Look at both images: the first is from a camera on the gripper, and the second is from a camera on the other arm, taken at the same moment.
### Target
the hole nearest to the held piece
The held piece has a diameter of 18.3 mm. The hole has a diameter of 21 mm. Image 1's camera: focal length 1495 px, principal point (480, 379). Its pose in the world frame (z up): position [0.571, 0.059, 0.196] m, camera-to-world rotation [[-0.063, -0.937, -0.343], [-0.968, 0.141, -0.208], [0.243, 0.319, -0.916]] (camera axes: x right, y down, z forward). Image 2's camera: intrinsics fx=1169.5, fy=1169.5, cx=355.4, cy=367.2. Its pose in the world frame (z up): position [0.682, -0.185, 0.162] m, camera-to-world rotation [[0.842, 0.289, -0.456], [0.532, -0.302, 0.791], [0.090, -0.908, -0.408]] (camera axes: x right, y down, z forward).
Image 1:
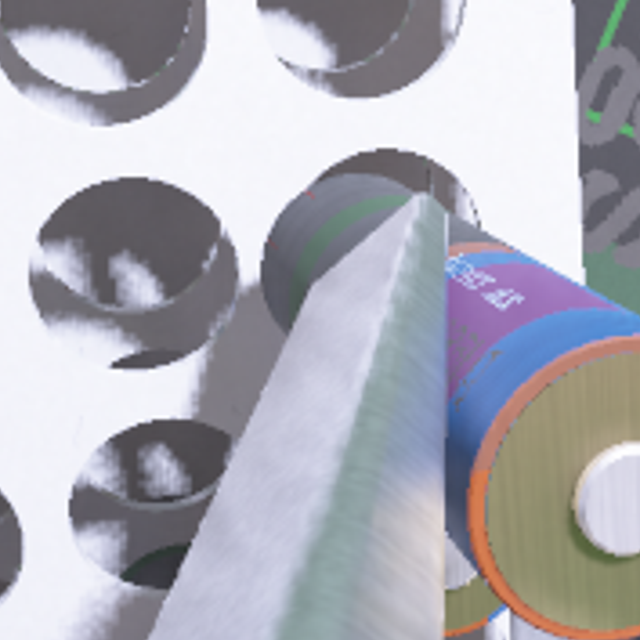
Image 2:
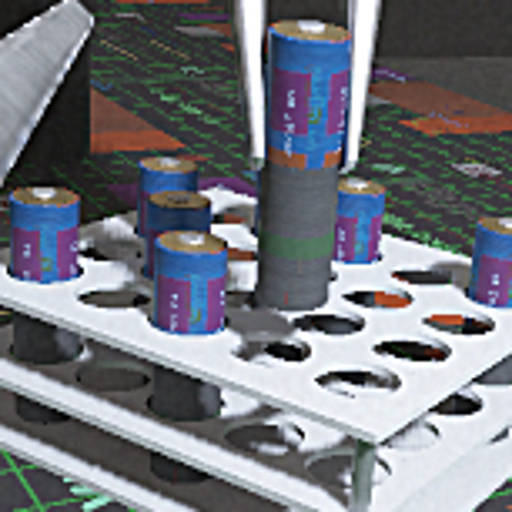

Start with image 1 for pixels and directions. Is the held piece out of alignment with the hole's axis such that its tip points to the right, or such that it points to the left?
Left
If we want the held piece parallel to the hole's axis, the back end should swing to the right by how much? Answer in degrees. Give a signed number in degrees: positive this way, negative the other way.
-4
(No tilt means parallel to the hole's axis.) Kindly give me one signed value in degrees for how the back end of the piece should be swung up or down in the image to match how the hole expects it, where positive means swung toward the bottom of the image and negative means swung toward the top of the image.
+3°
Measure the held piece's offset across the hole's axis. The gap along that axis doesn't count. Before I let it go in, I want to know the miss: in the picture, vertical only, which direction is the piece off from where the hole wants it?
Up
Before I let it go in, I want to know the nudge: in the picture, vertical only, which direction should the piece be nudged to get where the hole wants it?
Down
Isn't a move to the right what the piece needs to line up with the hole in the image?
Yes
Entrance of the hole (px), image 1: (385, 248)
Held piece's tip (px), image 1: (354, 268)
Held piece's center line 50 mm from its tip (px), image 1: (533, 418)
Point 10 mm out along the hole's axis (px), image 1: (404, 272)
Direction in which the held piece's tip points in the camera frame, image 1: [-0.31, -0.26, 0.91]
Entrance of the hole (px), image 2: (269, 348)
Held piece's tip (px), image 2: (291, 296)
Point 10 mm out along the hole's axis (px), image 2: (272, 311)
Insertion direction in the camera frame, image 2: [-0.09, 0.91, 0.41]
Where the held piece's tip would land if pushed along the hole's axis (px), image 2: (288, 344)
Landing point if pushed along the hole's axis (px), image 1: (334, 237)
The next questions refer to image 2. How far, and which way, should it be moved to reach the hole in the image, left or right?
4 mm left
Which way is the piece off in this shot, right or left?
It's off to the right.
